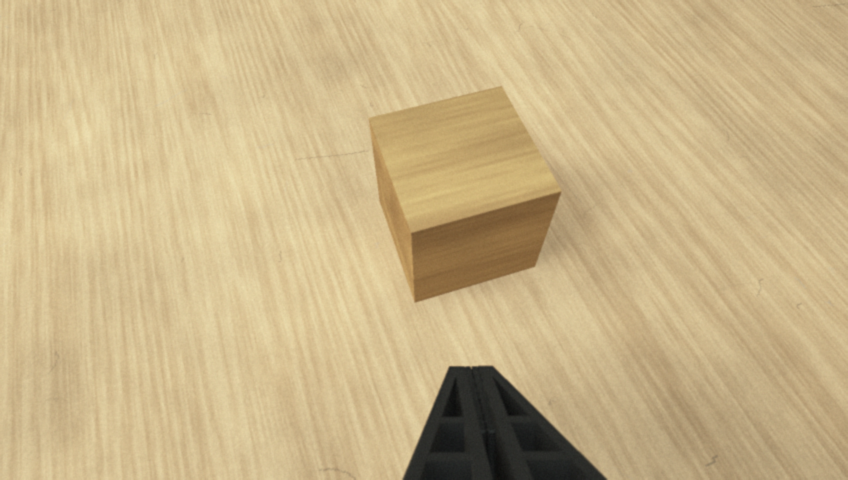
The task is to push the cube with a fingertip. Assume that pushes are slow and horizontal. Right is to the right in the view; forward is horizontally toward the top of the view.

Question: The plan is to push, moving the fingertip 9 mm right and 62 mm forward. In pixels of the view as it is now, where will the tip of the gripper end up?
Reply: [493, 166]

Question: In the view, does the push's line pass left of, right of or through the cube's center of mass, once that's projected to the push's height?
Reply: Right of it

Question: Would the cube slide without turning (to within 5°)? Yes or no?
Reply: No
